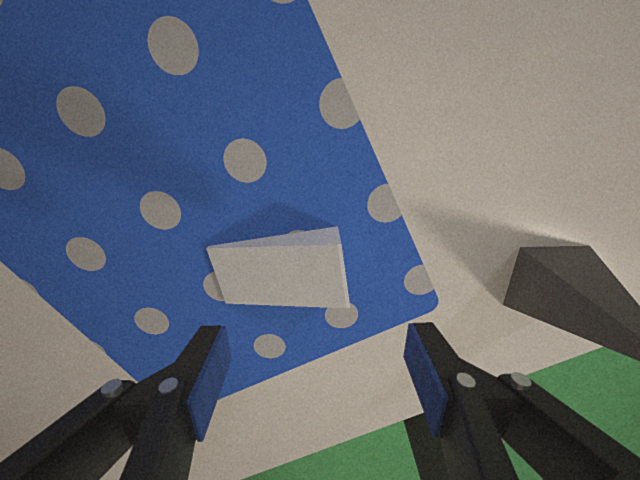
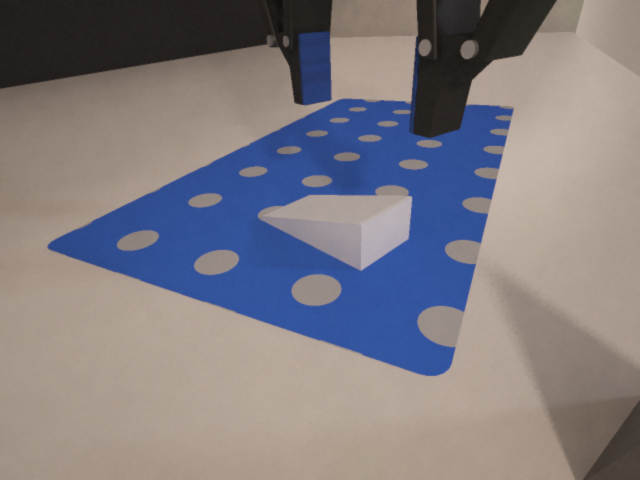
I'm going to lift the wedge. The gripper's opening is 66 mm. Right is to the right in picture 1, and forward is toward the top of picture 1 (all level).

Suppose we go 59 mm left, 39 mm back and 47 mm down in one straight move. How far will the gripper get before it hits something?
All the way
